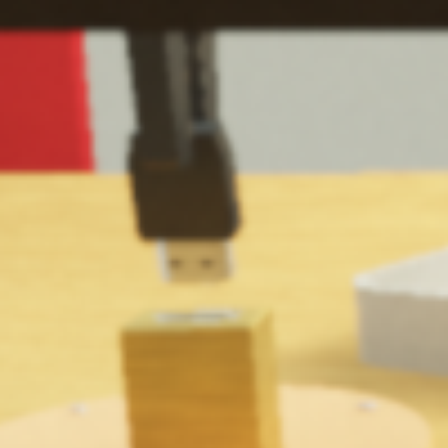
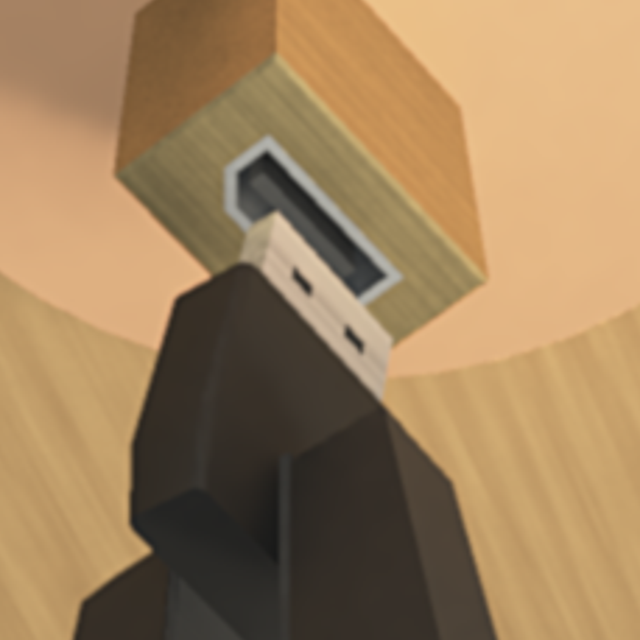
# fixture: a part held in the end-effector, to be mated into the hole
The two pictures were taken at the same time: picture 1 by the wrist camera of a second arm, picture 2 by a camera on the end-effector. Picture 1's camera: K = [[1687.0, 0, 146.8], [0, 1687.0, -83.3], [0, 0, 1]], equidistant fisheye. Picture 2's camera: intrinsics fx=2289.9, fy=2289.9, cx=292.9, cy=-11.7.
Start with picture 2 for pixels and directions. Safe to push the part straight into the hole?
No. Tilt the part's rear end 9° to the right and 8° toward the viewer, pivoting on its leading end. Twist it 2° anticlockwise, as seen from its rear end. Shift the part 1 mm to the left and 1 mm toward the viewer. Then slide it straight in.
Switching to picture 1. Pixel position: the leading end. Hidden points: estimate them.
x=197, y=279
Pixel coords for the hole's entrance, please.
x=195, y=316
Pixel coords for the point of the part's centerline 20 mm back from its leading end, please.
x=182, y=180
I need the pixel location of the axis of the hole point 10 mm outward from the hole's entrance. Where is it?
x=191, y=264
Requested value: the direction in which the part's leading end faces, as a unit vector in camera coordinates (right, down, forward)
[0.14, 0.98, 0.17]
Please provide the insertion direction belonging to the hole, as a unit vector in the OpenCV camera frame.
[0.09, 1.00, -0.03]
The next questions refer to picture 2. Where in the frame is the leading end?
x=312, y=286
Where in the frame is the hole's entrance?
x=303, y=231
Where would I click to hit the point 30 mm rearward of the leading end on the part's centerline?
x=246, y=585
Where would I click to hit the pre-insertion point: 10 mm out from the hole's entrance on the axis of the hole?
x=304, y=300
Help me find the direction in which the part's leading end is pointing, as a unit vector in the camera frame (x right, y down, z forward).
[0.15, -0.52, 0.84]
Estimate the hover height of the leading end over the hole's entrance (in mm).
7 mm
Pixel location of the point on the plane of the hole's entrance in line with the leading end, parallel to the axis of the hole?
x=310, y=238
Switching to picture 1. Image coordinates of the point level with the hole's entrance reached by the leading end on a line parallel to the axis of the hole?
x=200, y=316
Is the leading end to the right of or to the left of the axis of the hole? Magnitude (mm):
right, 1 mm
